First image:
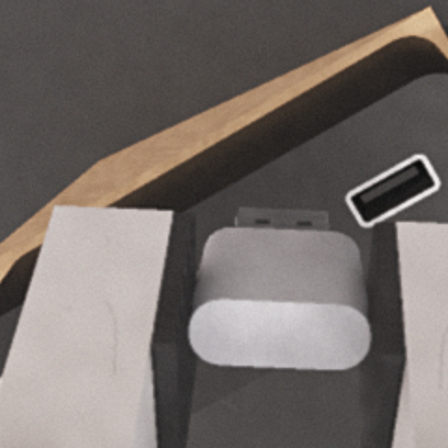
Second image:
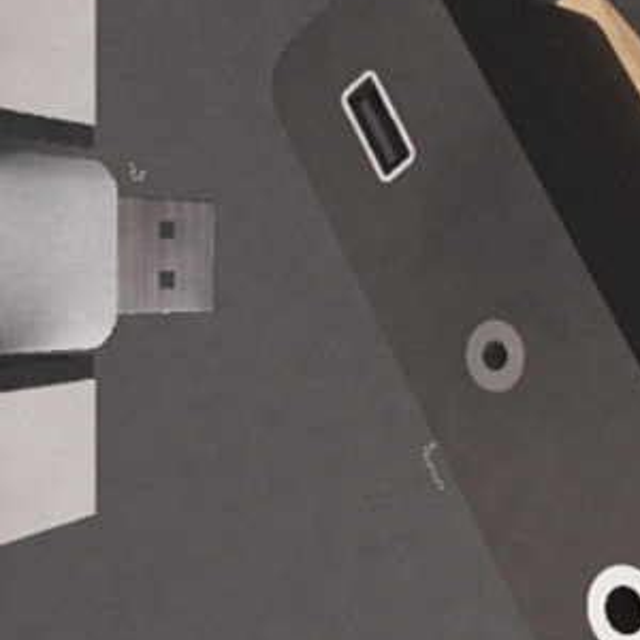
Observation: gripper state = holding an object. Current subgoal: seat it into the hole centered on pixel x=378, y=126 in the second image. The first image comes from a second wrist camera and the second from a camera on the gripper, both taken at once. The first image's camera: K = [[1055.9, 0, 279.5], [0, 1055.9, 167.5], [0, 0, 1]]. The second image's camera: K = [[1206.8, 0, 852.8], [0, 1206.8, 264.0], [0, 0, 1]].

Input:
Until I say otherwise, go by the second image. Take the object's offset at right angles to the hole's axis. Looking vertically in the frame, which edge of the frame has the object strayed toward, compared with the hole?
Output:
The bottom edge
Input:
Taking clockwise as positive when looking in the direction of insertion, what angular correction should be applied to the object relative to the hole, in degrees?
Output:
-33°
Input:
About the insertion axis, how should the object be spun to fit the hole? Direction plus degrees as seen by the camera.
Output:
CCW 33°
